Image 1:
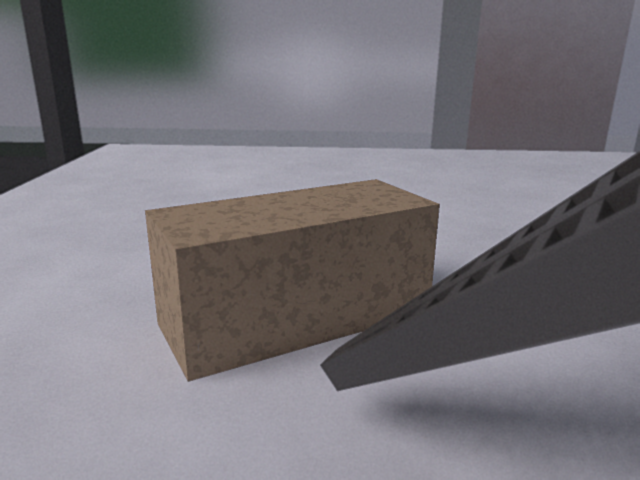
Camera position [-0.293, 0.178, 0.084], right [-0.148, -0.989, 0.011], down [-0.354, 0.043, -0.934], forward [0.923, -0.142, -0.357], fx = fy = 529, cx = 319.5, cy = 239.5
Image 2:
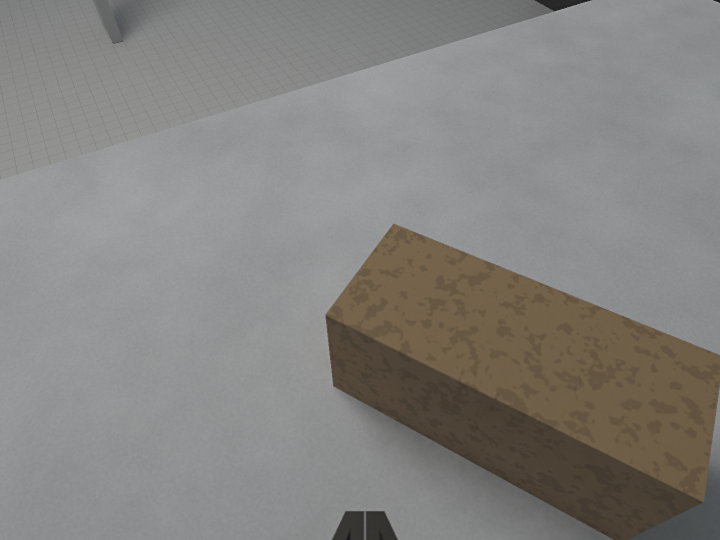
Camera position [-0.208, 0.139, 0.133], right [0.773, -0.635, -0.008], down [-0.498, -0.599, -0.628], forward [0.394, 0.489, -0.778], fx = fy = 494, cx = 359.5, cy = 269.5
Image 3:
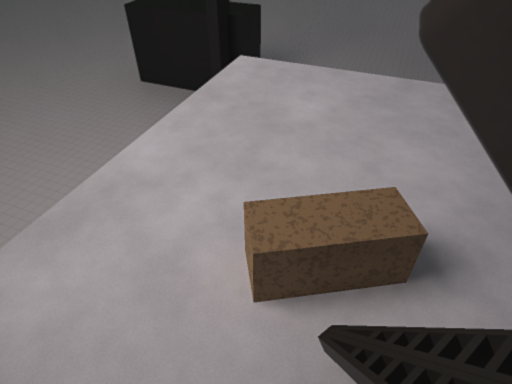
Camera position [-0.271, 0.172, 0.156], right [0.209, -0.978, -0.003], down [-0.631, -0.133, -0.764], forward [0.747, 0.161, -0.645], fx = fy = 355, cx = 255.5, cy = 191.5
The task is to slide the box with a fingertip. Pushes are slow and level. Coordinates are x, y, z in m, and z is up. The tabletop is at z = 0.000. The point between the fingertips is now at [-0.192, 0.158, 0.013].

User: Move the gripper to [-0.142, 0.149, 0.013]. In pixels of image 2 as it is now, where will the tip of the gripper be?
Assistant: [543, 414]

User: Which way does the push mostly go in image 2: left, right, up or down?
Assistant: right

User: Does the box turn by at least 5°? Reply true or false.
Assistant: true
